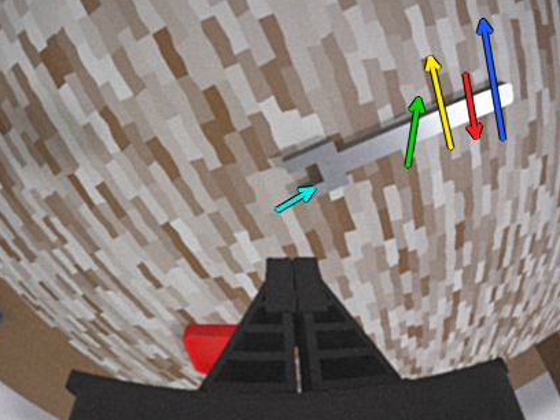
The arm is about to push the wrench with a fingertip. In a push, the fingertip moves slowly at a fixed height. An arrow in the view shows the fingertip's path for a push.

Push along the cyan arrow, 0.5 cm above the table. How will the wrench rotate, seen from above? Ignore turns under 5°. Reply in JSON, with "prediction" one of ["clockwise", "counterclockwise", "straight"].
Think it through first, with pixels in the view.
The push goes from [277, 209] to [312, 189].
In the view, it goes mostly right.
The center of mass is at [403, 133].
The push's line passes through the center of mass.
Pushing right, through the center of mass, slides it with almost no turn.
Answer: {"prediction": "straight"}
